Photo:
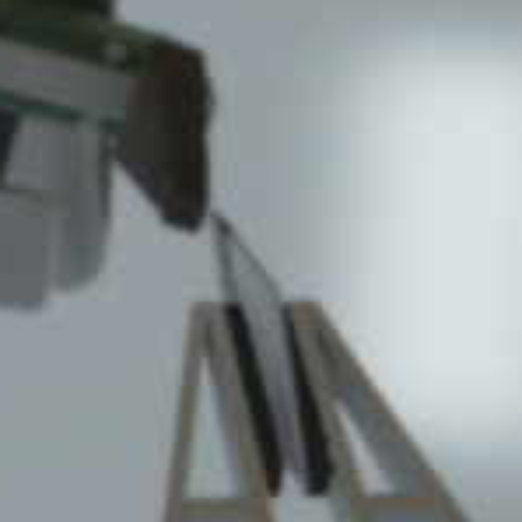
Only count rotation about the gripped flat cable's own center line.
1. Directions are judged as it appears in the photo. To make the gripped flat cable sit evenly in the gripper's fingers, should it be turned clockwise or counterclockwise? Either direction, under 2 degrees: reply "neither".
Clockwise
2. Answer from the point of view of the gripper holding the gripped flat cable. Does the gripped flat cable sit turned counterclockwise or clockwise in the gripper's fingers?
Counterclockwise
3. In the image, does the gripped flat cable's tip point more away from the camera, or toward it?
Away
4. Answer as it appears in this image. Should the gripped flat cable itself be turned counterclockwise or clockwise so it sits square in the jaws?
Clockwise
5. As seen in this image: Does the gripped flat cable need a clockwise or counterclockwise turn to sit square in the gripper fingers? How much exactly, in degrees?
Clockwise, 9 degrees
